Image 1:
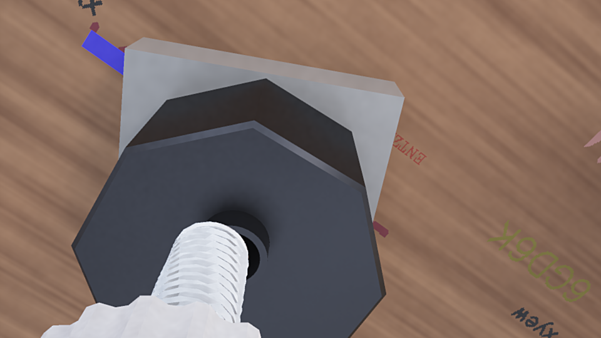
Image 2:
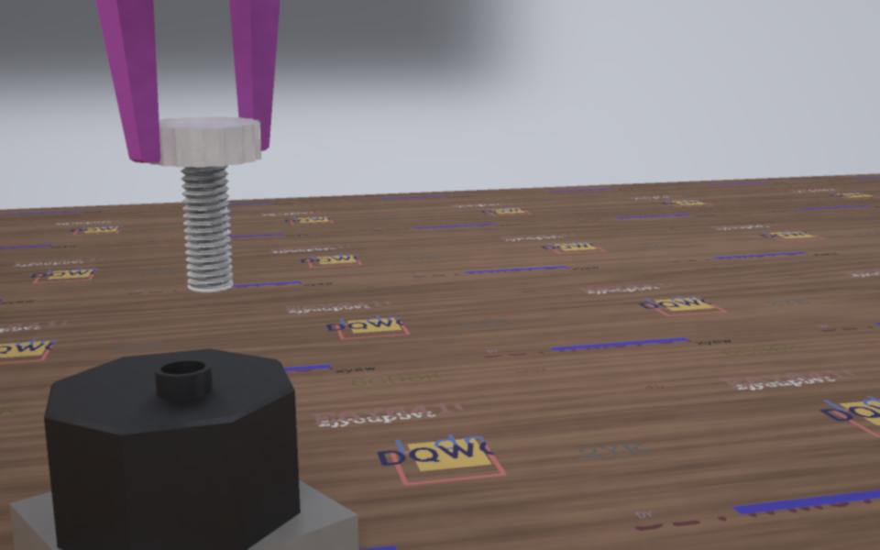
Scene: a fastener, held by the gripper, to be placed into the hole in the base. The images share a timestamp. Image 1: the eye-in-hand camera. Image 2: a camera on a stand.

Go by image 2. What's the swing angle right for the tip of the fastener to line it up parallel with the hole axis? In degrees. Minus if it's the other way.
0.4

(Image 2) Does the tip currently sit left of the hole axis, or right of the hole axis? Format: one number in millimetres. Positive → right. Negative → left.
9

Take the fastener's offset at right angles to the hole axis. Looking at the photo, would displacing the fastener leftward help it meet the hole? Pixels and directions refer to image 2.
Yes

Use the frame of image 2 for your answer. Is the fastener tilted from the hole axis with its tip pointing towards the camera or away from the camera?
Away

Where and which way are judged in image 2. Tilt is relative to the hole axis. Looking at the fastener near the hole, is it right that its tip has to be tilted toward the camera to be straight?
Yes

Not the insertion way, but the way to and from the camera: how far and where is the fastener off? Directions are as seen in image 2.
14 mm too close to the camera

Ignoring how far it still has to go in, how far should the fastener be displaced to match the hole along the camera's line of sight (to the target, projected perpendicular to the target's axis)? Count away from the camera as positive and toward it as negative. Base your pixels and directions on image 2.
+14 mm
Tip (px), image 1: (210, 255)
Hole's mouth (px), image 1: (230, 258)
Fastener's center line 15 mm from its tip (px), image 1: (194, 311)
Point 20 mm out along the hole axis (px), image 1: (216, 318)
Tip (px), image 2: (210, 287)
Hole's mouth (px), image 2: (183, 367)
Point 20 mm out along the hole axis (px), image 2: (178, 297)
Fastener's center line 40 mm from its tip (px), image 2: (202, 133)
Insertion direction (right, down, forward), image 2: [0.01, 0.98, 0.21]
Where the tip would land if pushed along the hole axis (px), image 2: (216, 379)
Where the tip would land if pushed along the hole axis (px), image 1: (230, 187)

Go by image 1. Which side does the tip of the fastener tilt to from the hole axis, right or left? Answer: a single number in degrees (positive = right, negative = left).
-0.4
